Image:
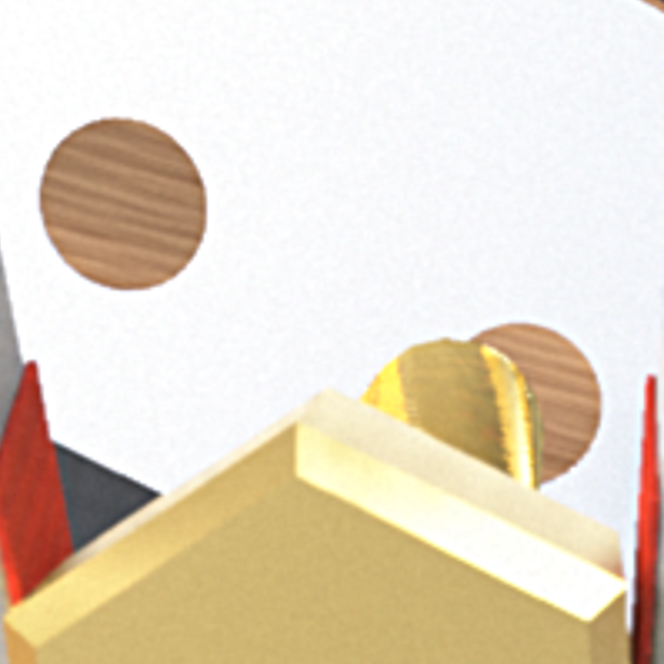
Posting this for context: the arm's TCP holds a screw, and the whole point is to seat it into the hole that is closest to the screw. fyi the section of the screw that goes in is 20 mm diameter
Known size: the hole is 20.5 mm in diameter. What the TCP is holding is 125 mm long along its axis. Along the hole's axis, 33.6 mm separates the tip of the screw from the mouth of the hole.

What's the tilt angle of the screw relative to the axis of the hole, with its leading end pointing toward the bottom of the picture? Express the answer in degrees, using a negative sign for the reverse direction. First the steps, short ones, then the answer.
Leading end at (450, 429)
50 mm back along its center line: (420, 514)
If it were straight, that would be at (420, 525)
The difference has a component of 11.0 px toward the top of the picture
At about 11.73 px/mm, that's 11.0 / 11.73 = 0.9 mm
Its rear end leans asin(0.9 / 50) = 1° that way, so its leading end points toward the bottom of the picture
Answer: 1
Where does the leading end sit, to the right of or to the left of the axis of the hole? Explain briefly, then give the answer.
Leading end at (450, 429), hole at (519, 406)
Gap along the axis ≈ 33.6 mm
Pushed straight in, it lands at (464, 384)
Its miss has a component of 54.4 px to the left
Scale that way ≈ 8.21 px/mm
Offset = 54.4 / 8.21 = 6.6 mm
Answer: Left
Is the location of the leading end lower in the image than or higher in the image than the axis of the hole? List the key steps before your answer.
Leading end at (450, 429), hole at (519, 406)
Gap along the axis ≈ 33.6 mm
Pushed straight in, it lands at (464, 384)
Its miss has a component of 22.5 px toward the top of the picture
Scale that way ≈ 8.24 px/mm
Offset = 22.5 / 8.24 = 2.7 mm
Answer: Higher
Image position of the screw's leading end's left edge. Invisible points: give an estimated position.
(366, 429)
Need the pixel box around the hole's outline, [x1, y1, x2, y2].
[435, 322, 602, 489]
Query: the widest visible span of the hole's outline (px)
168
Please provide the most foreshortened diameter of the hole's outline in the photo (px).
166
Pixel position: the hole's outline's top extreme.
(518, 322)
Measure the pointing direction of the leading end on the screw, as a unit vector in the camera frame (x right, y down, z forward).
[0.00, -0.29, 0.96]
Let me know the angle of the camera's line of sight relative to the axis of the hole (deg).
9
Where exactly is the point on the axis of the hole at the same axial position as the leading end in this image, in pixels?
(512, 454)
